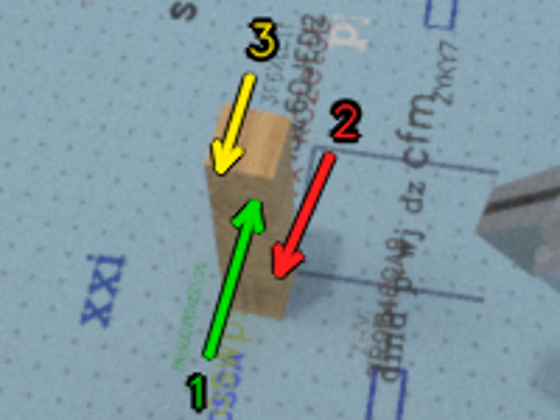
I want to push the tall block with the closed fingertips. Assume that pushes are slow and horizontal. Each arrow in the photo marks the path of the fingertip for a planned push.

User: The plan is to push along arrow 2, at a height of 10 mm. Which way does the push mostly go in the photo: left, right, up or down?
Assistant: down

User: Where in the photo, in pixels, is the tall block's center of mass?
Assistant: (255, 220)

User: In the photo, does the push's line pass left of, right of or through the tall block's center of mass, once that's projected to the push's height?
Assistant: Right of it

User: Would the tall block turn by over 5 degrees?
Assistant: Yes
